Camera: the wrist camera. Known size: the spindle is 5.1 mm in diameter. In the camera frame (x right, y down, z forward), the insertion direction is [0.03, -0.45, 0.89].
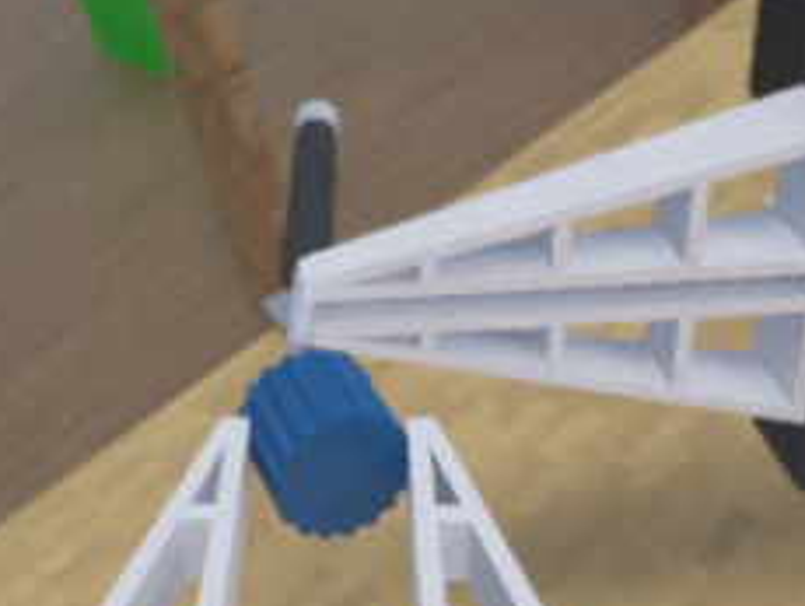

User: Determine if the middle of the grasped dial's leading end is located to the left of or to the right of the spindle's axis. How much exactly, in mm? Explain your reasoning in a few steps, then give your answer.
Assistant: Leading end at [303, 407], spindle at [300, 354]
Gap along the axis ≈ 14.6 mm
Pushed straight on, it lands at [306, 356]
Its miss has a component of 6.7 px to the right
Scale that way ≈ 5.82 px/mm
Offset = 6.7 / 5.82 = 1.2 mm
Answer: 1.2 mm right

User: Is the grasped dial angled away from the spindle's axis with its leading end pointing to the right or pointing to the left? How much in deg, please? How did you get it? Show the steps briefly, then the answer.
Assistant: Leading end at [303, 407]
10 mm back along its center line: [325, 444]
If it were straight, that would be at [301, 447]
The difference has a component of 24.3 px to the right
At about 6.53 px/mm, that's 24.3 / 6.53 = 3.7 mm
Its tail end leans asin(3.7 / 10) = 22° that way, so its leading end points to the left
Answer: 22° left
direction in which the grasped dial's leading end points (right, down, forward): [-0.35, -0.41, 0.84]
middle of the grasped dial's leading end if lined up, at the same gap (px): [296, 405]
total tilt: 22°
